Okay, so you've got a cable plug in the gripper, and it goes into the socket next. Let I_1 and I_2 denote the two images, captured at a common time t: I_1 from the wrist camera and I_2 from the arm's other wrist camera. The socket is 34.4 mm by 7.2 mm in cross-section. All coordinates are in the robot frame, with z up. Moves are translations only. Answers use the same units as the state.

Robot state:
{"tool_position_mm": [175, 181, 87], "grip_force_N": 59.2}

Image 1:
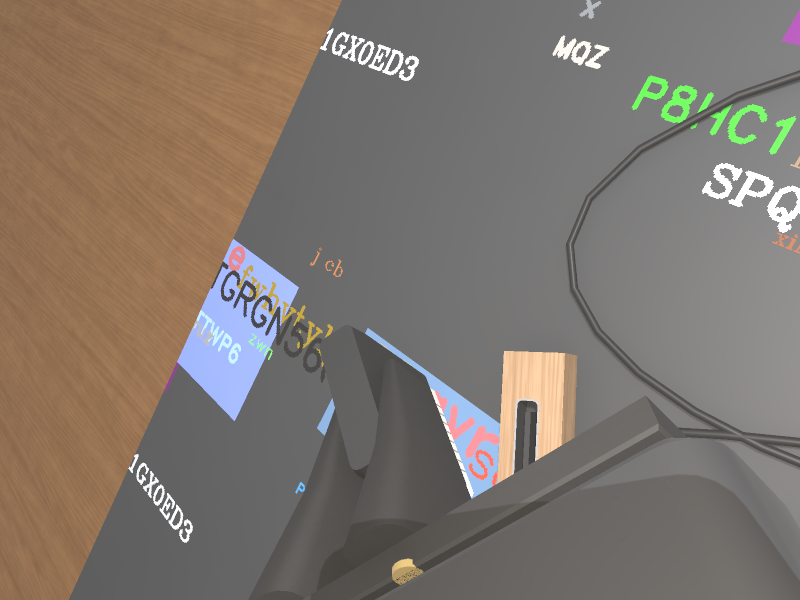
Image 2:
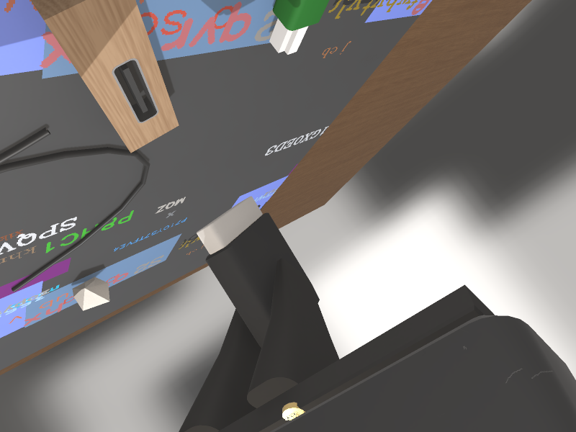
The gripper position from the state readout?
[175, 181, 87]
